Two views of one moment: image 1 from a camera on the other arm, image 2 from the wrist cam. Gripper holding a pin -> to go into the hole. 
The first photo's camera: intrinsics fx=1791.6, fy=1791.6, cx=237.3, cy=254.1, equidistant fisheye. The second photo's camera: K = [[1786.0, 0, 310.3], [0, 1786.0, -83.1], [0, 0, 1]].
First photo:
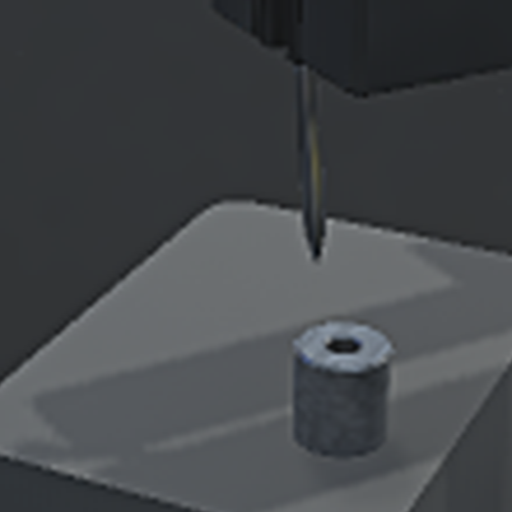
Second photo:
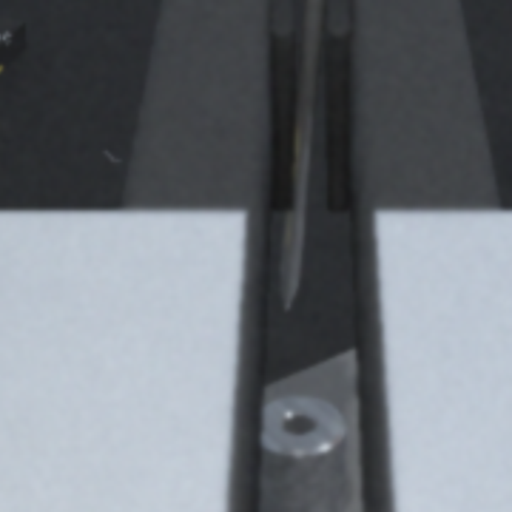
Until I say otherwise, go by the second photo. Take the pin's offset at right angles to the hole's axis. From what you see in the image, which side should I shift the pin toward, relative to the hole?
The right
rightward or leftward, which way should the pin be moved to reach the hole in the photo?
rightward
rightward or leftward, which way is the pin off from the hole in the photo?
leftward
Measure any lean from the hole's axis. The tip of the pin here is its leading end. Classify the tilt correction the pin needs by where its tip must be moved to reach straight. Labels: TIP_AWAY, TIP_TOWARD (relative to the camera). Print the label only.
TIP_AWAY
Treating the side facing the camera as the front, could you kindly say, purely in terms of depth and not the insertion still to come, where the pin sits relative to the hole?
Behind it
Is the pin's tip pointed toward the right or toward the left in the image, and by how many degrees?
Toward the left, 5°
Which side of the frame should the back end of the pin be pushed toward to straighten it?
Left
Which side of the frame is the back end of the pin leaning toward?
Right
